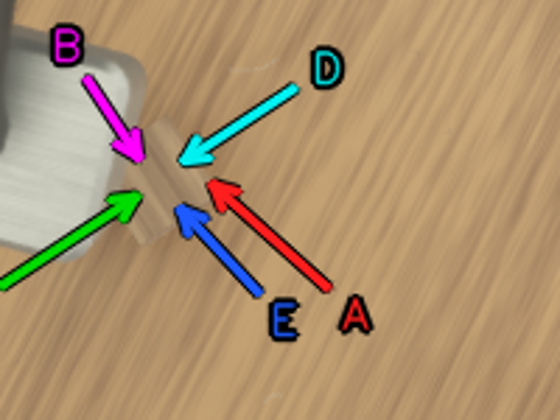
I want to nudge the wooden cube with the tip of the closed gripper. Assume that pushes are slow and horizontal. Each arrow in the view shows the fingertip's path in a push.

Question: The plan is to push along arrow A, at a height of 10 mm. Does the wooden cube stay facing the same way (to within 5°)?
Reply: No
